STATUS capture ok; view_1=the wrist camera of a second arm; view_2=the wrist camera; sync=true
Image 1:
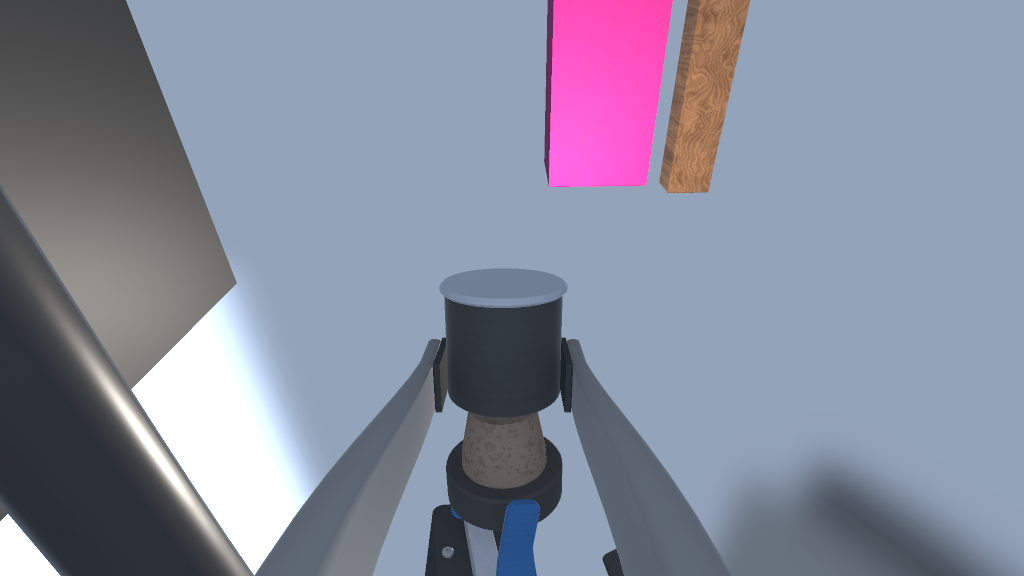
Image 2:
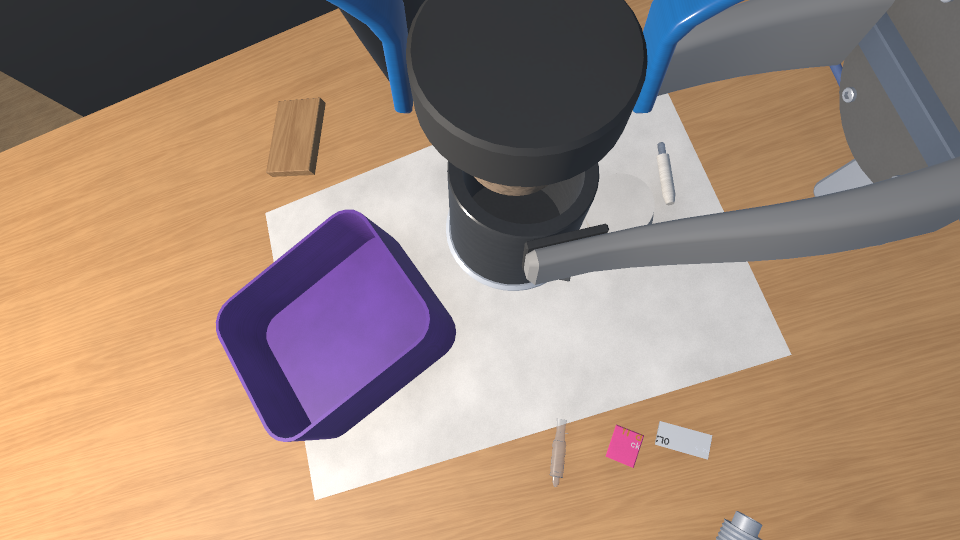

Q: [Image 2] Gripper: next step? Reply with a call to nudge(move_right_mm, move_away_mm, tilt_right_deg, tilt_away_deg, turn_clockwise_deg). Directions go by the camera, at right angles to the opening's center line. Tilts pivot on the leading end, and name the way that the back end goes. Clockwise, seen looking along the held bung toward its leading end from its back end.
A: nudge(3.0, 0.6, 1, 2, 0)
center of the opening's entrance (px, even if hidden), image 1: [504, 388]
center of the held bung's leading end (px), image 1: [502, 405]
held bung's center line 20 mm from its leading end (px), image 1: [503, 451]
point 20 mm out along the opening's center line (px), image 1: [504, 437]
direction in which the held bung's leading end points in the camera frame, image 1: [-0.02, -0.96, -0.29]
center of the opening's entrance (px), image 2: [523, 167]
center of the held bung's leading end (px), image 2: [514, 150]
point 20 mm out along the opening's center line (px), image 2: [532, 122]
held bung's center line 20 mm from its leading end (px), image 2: [520, 101]
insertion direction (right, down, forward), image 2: [-0.03, 0.34, 0.94]
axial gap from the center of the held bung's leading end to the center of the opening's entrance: 8 mm
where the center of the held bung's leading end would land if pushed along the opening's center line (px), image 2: [512, 167]
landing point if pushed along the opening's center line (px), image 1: [502, 384]
